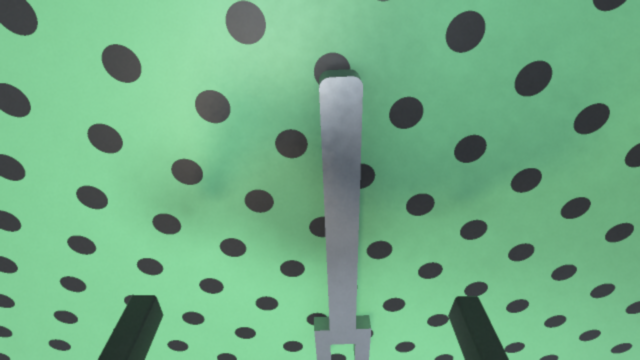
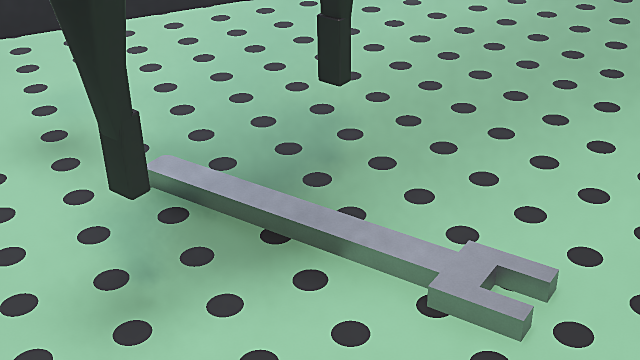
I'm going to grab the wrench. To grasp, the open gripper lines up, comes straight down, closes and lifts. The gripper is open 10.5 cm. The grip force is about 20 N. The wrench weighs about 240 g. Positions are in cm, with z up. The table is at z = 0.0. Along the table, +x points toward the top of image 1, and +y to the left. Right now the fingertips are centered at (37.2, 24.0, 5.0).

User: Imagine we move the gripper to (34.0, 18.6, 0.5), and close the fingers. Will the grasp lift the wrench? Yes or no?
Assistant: Yes

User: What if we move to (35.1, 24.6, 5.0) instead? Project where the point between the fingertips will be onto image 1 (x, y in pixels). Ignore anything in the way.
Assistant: (293, 338)

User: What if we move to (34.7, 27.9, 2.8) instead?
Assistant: (224, 298)
